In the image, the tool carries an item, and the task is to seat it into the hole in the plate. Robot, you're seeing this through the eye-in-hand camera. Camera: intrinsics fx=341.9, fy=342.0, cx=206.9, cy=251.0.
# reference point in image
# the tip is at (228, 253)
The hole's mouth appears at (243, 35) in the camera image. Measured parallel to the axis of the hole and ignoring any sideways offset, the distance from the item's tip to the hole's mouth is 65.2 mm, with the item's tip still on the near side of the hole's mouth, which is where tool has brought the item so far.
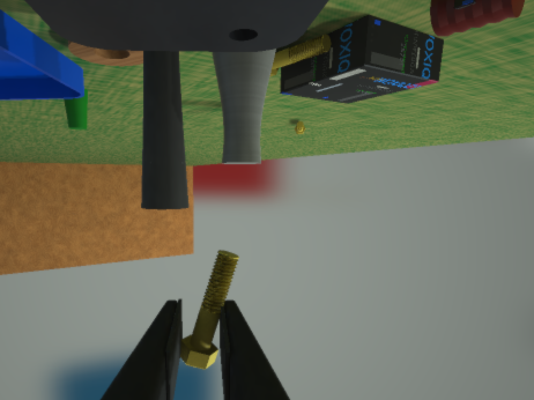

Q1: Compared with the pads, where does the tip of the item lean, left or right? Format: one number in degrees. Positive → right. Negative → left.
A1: 16.6
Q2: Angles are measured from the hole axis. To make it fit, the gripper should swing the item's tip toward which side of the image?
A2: Left
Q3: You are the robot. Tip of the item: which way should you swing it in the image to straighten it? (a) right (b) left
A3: b
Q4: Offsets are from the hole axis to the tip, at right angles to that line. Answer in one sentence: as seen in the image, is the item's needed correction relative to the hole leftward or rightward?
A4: Its needed correction is rightward.
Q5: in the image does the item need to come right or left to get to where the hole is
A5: right
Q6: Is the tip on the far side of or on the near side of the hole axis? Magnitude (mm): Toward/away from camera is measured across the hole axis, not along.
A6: far side, 7.4 mm
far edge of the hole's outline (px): (242, 40)
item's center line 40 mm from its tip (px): (196, 355)
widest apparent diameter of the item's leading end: 22 px
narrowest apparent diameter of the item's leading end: 4 px
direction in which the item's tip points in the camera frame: [0.29, -0.94, -0.19]
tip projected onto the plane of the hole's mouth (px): (231, 45)
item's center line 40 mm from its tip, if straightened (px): (227, 359)
